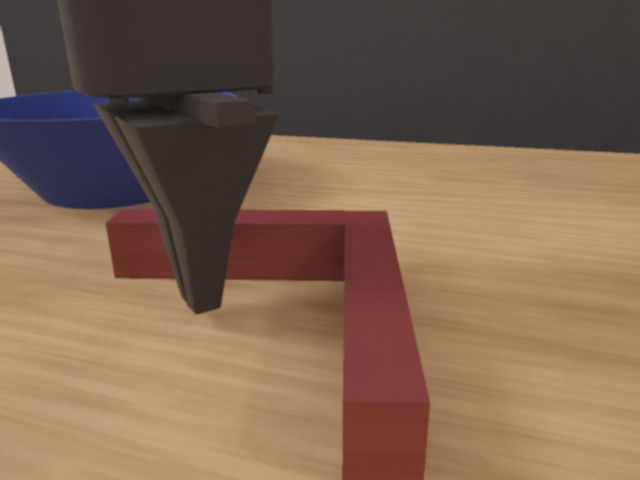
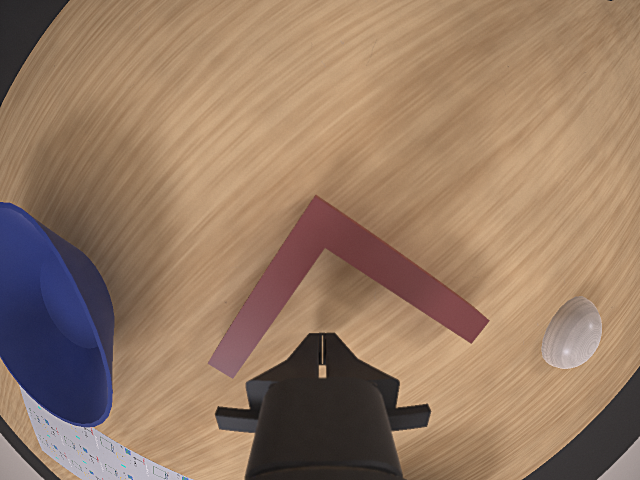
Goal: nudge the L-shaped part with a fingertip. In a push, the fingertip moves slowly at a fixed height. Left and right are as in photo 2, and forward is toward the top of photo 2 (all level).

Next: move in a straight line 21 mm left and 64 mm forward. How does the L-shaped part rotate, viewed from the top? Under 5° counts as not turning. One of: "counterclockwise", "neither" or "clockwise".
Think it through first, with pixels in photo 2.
The push goes from (322, 338) to (282, 234).
In photo 2, it goes mostly up.
The center of mass is at (339, 288).
The push's line passes left of the center of mass.
Pushing up, left of the center of mass, turns it clockwise.
Answer: clockwise
